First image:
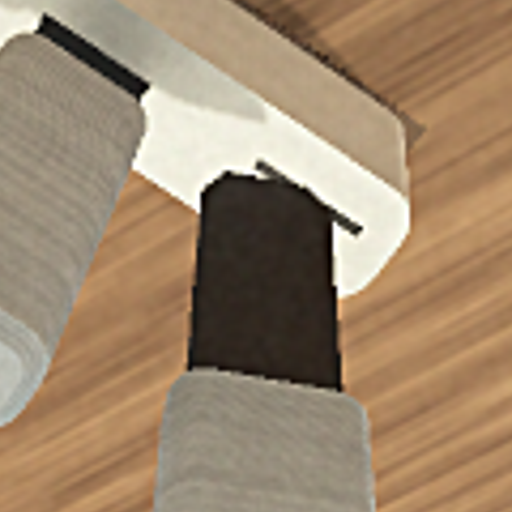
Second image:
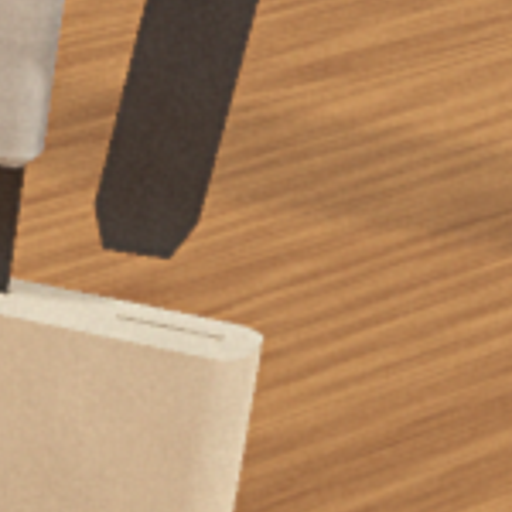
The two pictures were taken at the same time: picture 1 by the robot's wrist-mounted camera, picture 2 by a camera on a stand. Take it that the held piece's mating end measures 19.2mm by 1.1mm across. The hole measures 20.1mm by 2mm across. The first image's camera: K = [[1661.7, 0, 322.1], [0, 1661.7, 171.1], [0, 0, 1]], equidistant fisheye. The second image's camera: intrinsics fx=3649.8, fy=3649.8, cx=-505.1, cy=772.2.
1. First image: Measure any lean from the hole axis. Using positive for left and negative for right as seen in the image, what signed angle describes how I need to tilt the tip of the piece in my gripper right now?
-4°

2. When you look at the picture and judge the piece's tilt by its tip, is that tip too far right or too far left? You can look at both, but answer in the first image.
The tip is too far left.

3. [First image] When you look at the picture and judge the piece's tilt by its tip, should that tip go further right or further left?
The tip should go further right.

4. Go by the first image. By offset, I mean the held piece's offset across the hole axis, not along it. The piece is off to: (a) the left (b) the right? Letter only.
a

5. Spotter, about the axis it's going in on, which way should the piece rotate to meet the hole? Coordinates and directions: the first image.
Clockwise

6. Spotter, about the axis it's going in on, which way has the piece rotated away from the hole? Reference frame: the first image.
Counterclockwise

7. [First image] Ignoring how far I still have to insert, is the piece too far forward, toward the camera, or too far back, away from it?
It's too far forward.

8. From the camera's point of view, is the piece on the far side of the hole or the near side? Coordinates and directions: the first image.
The near side

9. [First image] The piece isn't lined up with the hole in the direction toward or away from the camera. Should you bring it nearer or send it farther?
Farther

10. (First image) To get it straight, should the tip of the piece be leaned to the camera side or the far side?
Lean it 7° to the far side.
